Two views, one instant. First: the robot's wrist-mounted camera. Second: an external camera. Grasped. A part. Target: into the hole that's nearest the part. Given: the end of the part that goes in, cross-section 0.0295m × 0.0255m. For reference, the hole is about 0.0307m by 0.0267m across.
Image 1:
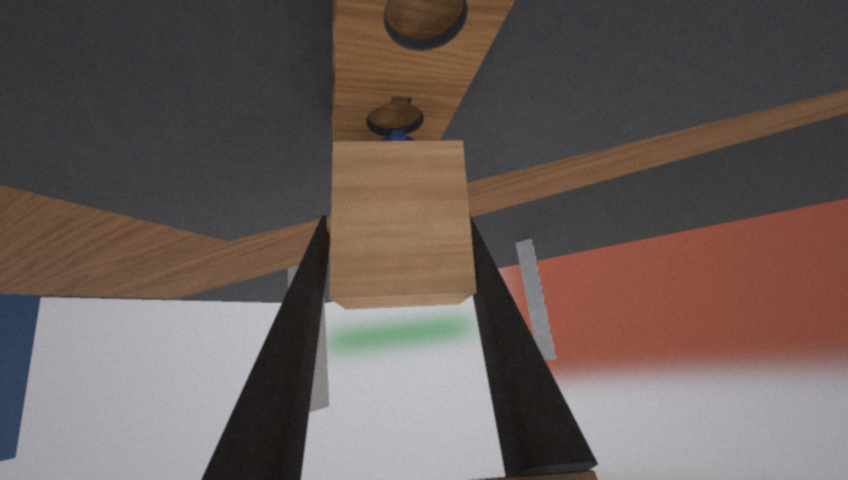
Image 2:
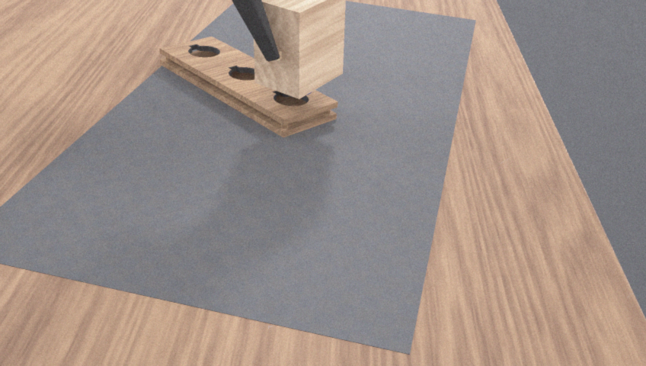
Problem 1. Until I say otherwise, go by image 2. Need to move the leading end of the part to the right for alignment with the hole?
no

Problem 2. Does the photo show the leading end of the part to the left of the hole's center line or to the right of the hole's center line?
right

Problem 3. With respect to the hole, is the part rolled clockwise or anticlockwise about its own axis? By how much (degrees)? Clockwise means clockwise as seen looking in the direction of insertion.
10.7 degrees anticlockwise

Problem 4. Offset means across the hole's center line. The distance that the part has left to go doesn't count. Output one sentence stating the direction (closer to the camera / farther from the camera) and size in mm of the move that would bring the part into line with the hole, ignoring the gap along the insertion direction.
Move it 4 mm farther from the camera.

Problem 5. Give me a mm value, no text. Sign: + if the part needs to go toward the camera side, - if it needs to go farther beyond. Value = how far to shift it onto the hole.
-4

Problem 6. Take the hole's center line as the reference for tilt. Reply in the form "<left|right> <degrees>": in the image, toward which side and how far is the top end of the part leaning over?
left 3.2

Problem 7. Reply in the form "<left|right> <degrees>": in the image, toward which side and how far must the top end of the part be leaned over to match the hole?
right 3.2

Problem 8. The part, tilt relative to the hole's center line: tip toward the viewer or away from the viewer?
away

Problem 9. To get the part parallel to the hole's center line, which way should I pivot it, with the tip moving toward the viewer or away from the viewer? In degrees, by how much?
2.6 degrees toward
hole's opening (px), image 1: (395, 121)
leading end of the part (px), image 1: (398, 146)
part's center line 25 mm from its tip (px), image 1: (399, 193)
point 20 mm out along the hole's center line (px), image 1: (399, 158)
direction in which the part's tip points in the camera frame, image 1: [-0.05, -0.96, 0.28]
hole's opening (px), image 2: (291, 98)
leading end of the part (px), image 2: (299, 90)
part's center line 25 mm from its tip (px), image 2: (299, 60)
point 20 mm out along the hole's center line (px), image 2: (292, 74)
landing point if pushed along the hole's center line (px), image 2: (298, 101)
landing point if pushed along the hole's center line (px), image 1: (396, 129)

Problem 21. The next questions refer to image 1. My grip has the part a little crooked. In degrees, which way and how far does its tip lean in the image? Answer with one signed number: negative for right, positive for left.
-3.9°

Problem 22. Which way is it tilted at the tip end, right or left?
right

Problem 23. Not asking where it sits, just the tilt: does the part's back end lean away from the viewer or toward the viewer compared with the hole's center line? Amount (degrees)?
1.2 degrees toward
